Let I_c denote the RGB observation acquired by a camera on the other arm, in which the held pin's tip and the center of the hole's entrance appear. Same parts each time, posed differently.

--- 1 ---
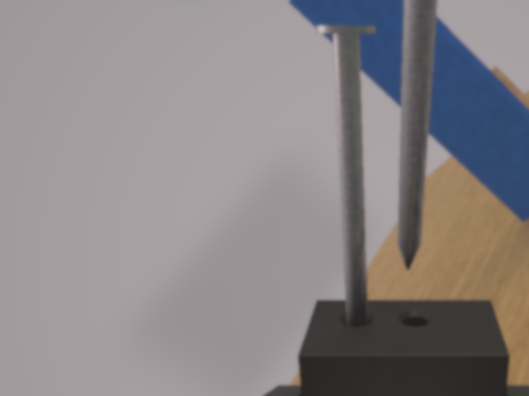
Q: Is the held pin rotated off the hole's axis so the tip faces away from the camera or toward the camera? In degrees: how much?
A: away, 19°
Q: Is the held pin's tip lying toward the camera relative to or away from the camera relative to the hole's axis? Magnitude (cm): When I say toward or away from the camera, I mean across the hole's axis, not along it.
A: toward, 0.13 cm
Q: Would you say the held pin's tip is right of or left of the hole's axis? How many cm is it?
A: left, 0.15 cm

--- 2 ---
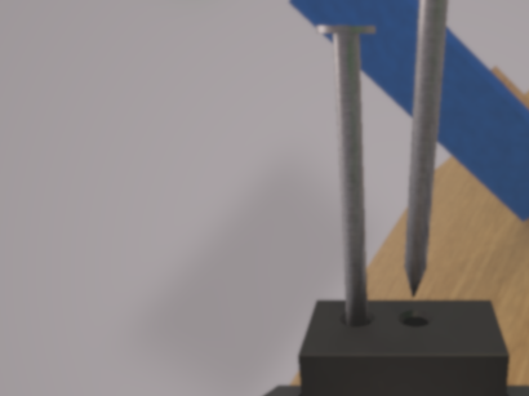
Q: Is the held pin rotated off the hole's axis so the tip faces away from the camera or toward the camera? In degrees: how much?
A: away, 4°
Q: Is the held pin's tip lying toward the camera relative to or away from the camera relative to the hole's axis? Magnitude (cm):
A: toward, 0.11 cm
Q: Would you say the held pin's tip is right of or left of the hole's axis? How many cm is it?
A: left, 0.04 cm

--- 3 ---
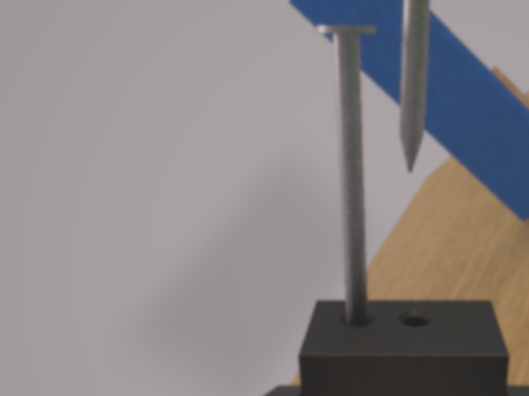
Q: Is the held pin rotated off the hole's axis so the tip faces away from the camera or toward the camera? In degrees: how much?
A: toward, 5°
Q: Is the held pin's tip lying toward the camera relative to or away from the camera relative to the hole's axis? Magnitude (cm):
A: away, 0.03 cm
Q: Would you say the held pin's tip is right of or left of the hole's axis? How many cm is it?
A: left, 0.12 cm

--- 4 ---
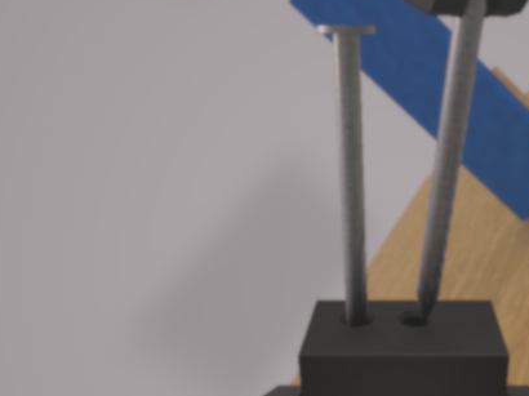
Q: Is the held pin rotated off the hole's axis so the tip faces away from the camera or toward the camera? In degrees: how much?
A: away, 8°
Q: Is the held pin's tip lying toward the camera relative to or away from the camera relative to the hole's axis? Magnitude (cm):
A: toward, 0.17 cm
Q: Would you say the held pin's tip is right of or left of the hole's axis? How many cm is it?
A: right, 0.16 cm

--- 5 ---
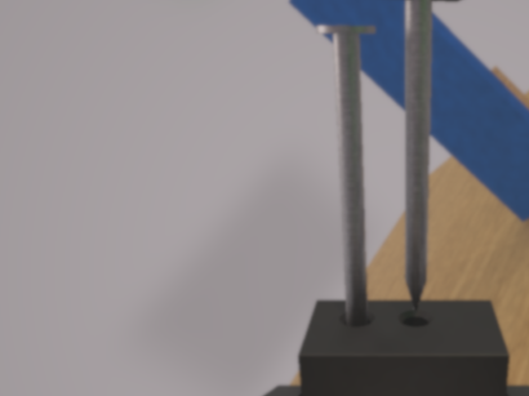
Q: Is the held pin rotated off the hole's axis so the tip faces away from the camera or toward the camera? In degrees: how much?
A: 0°
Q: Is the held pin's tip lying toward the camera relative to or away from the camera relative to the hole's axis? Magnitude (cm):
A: 0.00 cm
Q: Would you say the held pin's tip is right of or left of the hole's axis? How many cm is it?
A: 0.00 cm

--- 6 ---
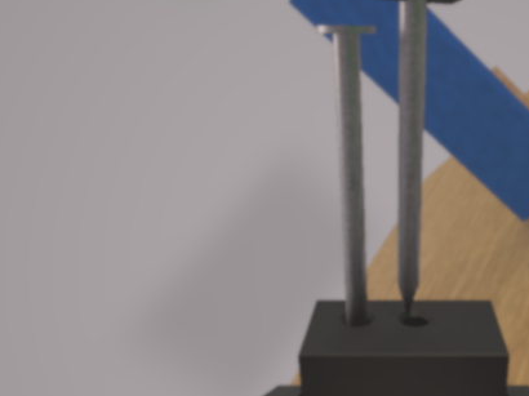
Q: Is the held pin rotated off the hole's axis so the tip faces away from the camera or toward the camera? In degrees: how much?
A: toward, 1°
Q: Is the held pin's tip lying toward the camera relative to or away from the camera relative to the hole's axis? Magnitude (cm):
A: toward, 0.09 cm
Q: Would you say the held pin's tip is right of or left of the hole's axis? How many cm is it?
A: left, 0.15 cm

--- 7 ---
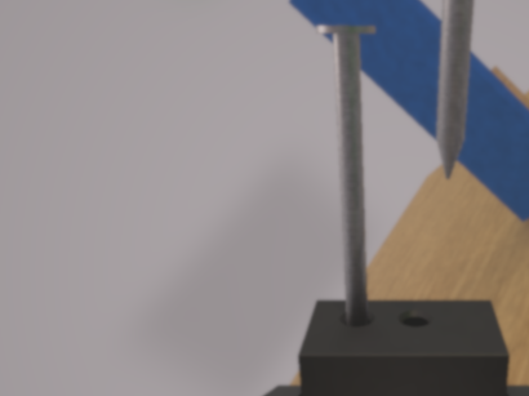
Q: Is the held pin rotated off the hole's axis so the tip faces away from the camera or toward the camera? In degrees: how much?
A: away, 7°
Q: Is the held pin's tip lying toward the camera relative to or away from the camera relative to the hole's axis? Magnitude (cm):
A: toward, 0.85 cm
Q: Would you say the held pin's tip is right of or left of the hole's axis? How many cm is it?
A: right, 0.51 cm

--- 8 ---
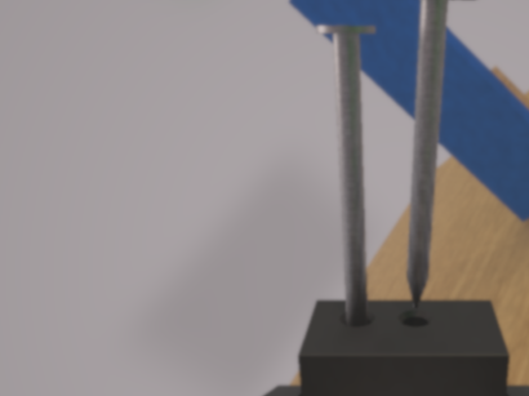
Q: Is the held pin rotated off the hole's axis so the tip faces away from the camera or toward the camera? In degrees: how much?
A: toward, 1°
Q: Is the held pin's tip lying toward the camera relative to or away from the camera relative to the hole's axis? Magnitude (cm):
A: away, 0.01 cm
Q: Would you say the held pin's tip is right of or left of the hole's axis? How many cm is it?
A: 0.00 cm
